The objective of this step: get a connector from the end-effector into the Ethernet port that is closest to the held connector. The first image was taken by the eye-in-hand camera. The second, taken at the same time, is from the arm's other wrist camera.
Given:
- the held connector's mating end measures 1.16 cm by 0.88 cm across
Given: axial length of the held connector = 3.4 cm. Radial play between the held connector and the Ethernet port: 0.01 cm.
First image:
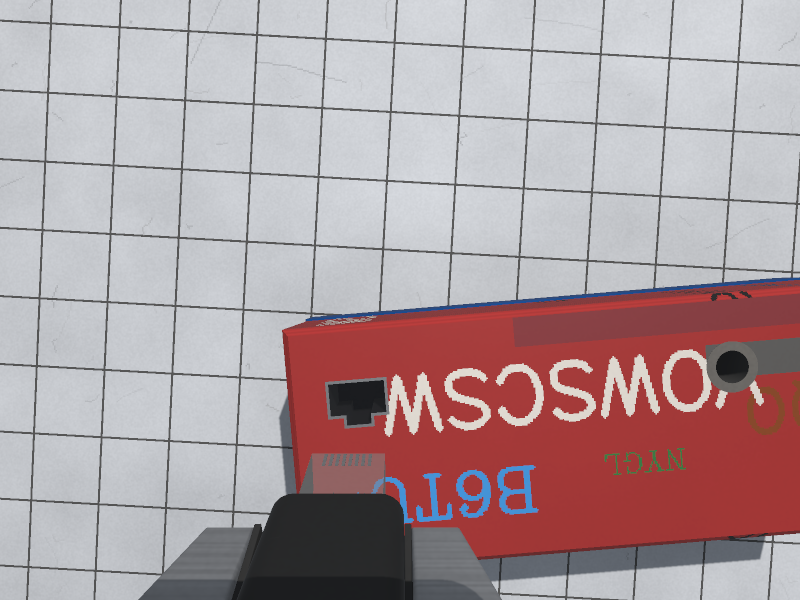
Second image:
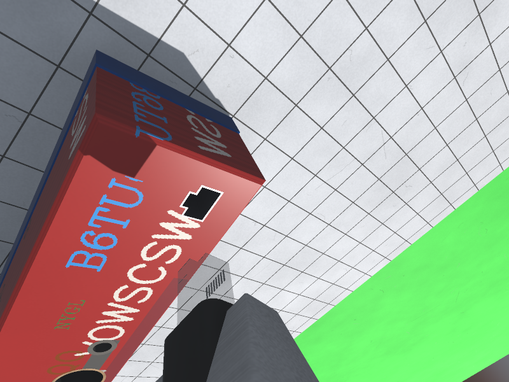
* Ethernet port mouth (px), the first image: (357, 398)
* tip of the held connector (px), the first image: (349, 471)
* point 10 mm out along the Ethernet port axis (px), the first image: (353, 408)
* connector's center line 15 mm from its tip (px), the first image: (338, 531)
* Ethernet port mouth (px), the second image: (202, 204)
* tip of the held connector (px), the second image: (203, 272)
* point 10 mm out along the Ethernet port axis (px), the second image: (209, 226)
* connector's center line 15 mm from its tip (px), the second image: (206, 326)
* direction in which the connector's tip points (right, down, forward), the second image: [-0.17, -0.54, 0.82]
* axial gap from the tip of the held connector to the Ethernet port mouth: 27.4 mm
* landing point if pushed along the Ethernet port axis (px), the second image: (183, 200)
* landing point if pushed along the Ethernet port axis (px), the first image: (361, 426)
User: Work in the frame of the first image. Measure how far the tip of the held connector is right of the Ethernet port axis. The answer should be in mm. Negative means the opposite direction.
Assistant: 0.9
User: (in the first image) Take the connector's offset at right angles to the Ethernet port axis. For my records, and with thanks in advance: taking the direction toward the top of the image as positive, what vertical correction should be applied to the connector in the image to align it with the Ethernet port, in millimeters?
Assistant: +6.1 mm
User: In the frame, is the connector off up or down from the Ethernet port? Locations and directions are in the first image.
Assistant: down
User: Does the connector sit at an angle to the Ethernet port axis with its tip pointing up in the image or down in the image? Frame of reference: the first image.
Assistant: up
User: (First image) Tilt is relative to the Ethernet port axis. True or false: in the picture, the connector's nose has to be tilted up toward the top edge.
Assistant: False
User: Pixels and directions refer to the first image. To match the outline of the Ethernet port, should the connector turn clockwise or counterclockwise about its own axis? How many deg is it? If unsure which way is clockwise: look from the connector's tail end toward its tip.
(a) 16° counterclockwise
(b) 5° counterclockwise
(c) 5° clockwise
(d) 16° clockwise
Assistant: b
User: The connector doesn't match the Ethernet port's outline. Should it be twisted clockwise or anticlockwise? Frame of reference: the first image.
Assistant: anticlockwise
